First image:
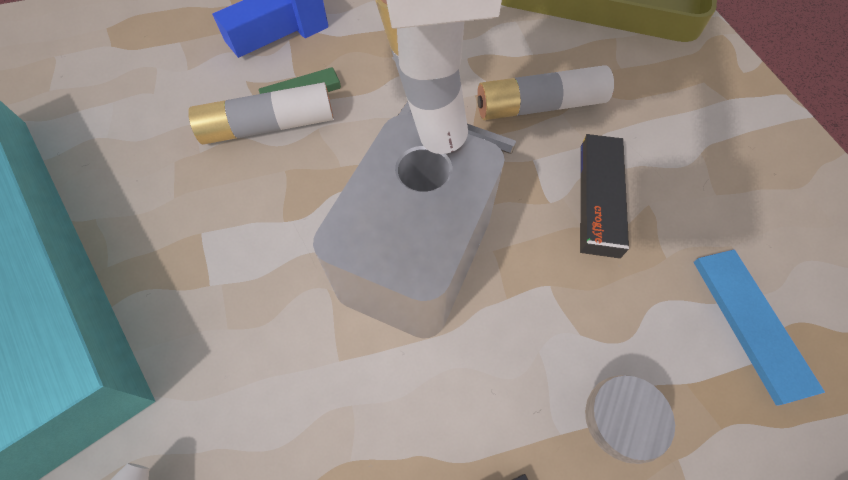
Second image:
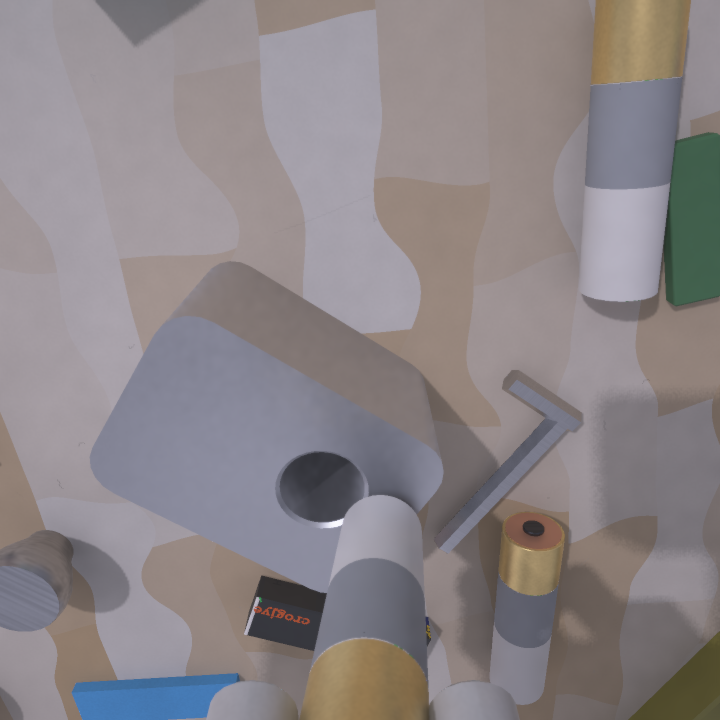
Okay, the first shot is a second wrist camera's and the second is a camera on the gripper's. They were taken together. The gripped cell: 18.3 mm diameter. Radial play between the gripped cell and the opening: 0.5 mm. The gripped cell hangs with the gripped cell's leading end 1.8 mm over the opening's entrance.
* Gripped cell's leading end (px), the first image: (443, 133)
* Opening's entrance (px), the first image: (423, 168)
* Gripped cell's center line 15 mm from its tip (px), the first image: (438, 108)
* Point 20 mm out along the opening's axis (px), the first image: (423, 131)
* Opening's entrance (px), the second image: (321, 490)
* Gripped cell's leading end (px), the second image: (381, 531)
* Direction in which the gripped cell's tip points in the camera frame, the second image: [0.08, -0.22, 0.97]
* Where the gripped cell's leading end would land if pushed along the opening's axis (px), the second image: (381, 526)
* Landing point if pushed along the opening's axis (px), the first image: (443, 136)

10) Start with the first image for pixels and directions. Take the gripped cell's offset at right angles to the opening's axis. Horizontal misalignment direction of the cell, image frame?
right

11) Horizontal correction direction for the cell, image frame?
left

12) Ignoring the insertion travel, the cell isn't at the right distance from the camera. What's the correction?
Bring it closer to the camera.

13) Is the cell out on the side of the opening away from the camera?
Yes

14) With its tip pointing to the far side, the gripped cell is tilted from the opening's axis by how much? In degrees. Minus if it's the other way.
6

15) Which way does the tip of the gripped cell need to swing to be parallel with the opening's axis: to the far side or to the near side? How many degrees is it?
Near side, 6°

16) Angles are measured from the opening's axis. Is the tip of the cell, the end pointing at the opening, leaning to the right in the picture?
Yes

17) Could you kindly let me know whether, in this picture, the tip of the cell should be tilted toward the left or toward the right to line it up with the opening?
The tip should be tilted toward the left.

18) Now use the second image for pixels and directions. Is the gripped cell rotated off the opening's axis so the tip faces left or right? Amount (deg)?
Right, 5°

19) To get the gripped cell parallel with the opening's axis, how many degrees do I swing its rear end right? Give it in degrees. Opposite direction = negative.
5
